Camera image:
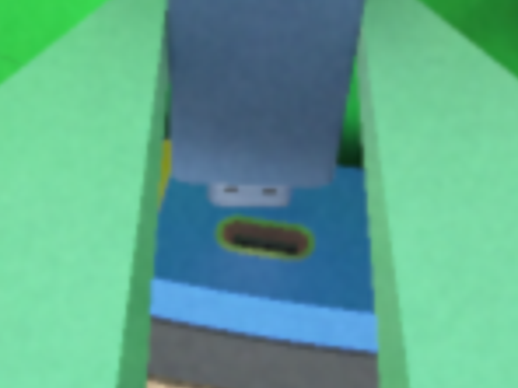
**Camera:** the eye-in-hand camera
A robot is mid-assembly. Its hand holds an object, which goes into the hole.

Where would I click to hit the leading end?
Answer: [249, 197]

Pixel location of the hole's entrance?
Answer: [265, 238]

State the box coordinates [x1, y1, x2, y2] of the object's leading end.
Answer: [208, 186, 290, 208]

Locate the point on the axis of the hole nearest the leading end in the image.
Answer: [266, 210]

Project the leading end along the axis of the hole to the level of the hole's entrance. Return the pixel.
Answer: [249, 225]

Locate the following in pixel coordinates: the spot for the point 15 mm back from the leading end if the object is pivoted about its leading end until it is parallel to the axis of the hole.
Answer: [250, 109]

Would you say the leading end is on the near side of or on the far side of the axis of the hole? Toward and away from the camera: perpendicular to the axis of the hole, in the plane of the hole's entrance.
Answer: far side

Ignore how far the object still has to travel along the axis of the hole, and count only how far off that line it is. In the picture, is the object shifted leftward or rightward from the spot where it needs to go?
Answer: It's shifted leftward.

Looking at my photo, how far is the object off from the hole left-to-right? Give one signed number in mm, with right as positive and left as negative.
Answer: -1.7 mm

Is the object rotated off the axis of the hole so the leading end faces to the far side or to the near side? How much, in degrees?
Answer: 0.4 degrees to the far side

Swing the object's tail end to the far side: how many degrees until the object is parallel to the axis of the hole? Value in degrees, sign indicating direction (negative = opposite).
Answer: 0.4

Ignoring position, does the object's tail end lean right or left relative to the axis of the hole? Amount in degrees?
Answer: 2.1 degrees right

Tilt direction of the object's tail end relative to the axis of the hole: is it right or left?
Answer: right

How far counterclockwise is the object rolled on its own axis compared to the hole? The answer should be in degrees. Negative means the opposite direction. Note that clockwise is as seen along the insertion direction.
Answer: 10.6

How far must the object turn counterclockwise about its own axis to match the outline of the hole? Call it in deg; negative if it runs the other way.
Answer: -10.6
